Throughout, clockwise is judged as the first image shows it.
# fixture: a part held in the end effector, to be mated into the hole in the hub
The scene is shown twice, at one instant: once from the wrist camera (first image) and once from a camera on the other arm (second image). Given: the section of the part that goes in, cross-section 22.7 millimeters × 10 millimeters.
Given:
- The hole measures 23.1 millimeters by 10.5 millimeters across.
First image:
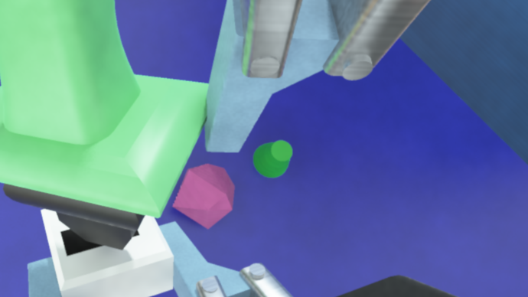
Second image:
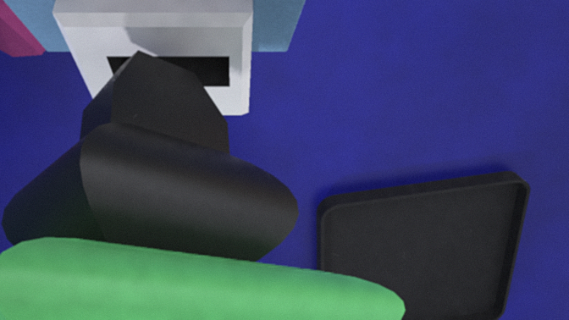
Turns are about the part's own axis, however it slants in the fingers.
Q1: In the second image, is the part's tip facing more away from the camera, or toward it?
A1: away
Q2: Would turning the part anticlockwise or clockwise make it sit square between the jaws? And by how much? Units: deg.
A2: anticlockwise, 21°
